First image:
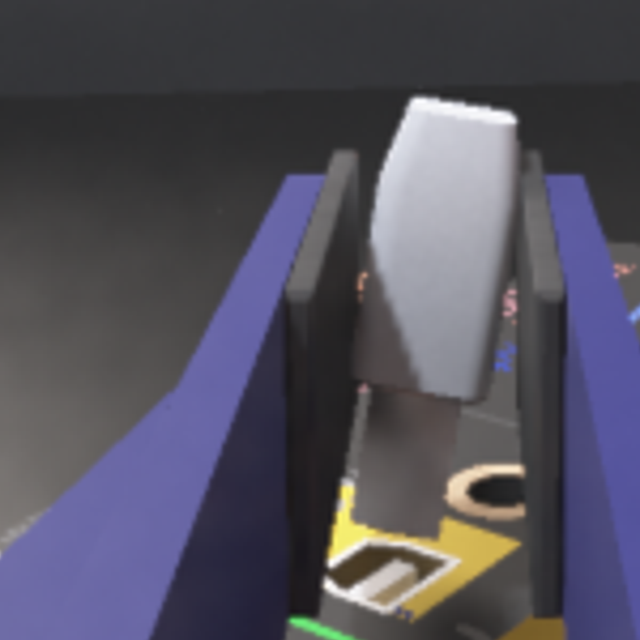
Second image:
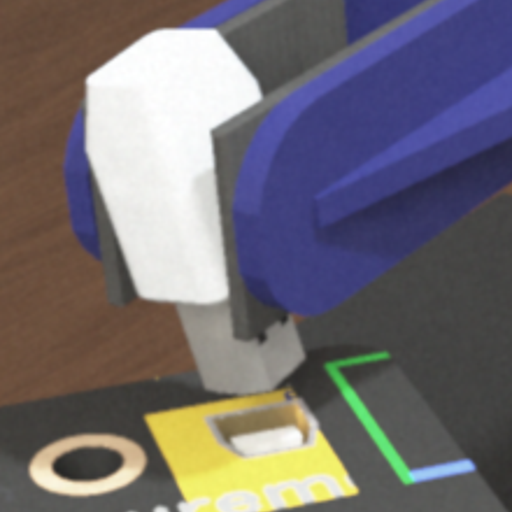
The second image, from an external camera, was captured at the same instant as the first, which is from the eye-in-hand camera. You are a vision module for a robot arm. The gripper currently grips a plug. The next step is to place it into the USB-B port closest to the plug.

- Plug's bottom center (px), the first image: (394, 518)
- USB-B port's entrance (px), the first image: (381, 570)
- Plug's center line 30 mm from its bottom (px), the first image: (455, 156)
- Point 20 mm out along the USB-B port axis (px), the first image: (371, 341)
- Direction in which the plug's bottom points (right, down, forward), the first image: [-0.16, 0.99, 0.04]
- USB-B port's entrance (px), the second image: (265, 430)
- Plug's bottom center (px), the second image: (259, 372)
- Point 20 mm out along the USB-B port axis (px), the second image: (255, 242)
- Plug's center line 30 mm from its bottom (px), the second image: (164, 93)
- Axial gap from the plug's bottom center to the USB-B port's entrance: 5 mm
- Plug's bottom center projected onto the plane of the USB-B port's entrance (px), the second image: (262, 420)
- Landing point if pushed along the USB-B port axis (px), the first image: (397, 578)
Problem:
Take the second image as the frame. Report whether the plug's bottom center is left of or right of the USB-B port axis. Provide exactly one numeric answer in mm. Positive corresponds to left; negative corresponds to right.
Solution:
0
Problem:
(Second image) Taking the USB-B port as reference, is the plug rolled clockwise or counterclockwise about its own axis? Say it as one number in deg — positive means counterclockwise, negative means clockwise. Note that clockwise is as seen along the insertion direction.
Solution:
37
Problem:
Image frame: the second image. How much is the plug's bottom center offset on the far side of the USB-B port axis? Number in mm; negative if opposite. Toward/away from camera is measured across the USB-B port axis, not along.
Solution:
2
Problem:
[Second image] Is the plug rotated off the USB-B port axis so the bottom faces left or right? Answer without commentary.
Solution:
Right
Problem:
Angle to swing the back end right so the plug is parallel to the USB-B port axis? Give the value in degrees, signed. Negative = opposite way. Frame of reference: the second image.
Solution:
14
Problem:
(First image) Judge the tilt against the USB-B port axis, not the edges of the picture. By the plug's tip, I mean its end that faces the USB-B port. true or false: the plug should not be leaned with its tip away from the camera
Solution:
false
